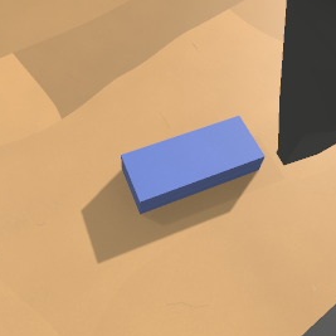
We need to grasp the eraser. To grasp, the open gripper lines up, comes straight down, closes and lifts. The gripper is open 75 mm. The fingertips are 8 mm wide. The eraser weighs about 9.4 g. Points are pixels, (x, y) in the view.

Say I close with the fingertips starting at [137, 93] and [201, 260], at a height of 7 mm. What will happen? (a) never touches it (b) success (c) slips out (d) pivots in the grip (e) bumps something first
b
